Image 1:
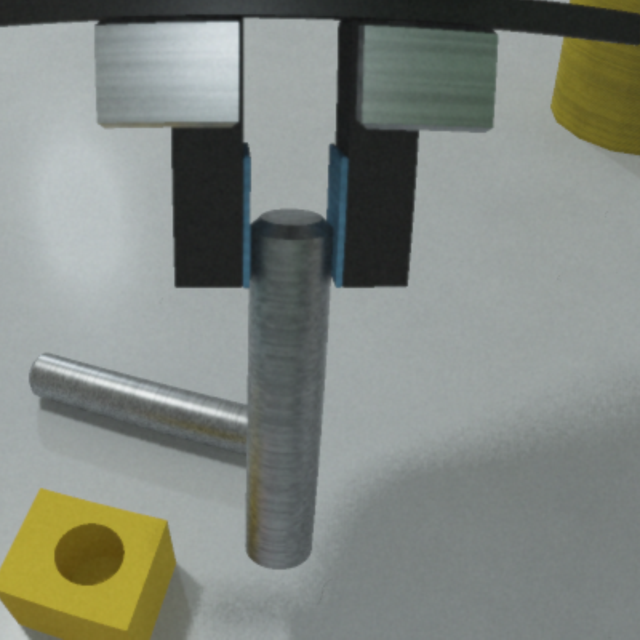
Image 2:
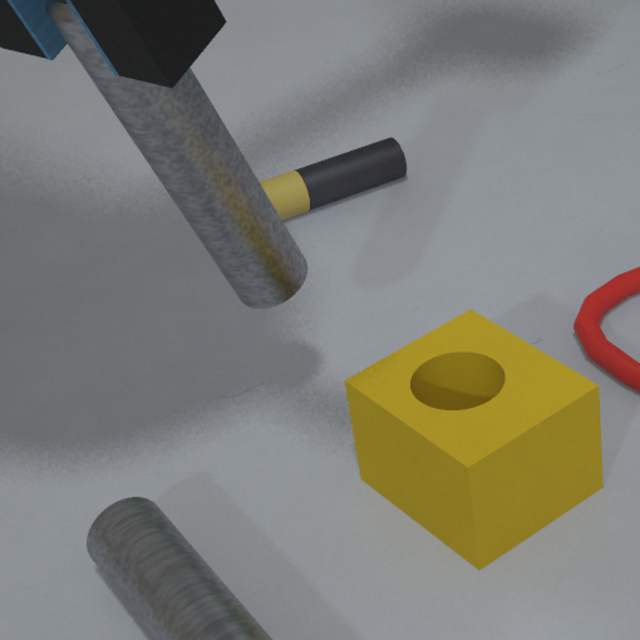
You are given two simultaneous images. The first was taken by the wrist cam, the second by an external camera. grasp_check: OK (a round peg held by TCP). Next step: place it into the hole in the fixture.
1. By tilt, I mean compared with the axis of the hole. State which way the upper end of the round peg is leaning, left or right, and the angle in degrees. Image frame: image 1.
Right, 5.8 degrees
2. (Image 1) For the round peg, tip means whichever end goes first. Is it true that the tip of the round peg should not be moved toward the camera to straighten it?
Yes
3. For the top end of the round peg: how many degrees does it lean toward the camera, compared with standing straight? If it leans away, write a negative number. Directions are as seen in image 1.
-19.1°
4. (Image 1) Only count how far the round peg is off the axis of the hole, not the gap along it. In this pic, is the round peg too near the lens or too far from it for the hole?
Too near
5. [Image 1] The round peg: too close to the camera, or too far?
Too close
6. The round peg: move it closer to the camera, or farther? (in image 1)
Farther
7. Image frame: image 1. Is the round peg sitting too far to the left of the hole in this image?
No
